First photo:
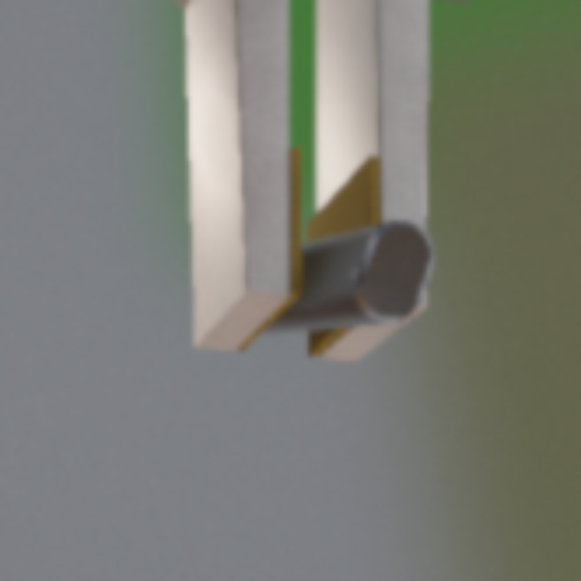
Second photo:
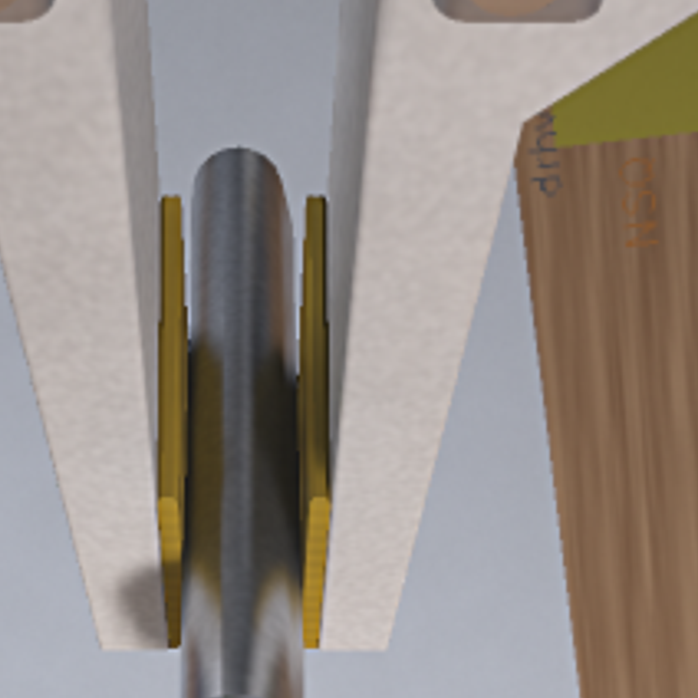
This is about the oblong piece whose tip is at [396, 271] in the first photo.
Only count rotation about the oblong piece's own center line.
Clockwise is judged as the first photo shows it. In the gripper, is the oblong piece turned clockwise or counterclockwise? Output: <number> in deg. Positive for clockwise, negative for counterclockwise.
15
